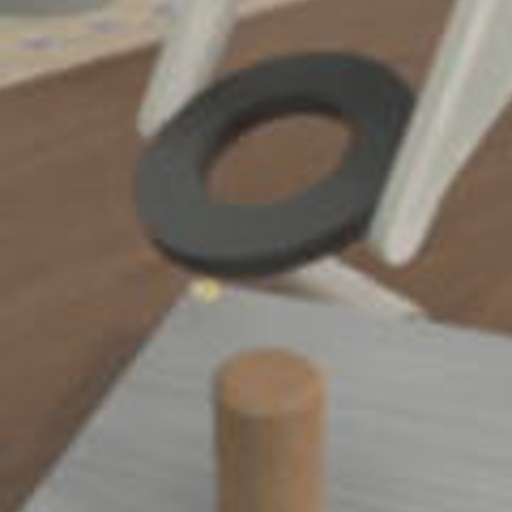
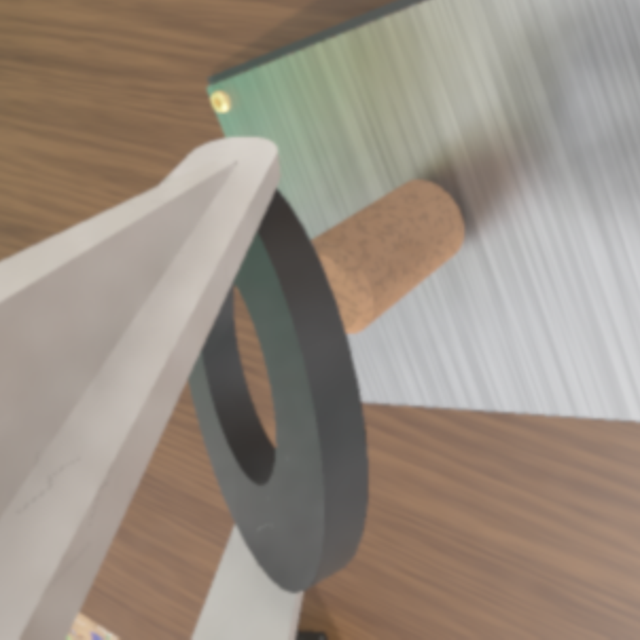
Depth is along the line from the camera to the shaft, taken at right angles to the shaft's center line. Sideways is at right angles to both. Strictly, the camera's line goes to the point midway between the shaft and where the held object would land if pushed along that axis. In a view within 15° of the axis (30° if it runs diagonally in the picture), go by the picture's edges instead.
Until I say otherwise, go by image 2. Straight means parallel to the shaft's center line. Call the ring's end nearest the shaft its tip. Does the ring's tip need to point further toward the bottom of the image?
No
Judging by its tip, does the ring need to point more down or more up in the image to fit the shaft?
up
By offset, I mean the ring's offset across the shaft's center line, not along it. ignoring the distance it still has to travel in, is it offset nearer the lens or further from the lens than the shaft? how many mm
nearer the lens, 22.8 mm
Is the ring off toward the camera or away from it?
toward
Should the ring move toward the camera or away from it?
away
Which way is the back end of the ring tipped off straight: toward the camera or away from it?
The back end is tipped away from the camera.
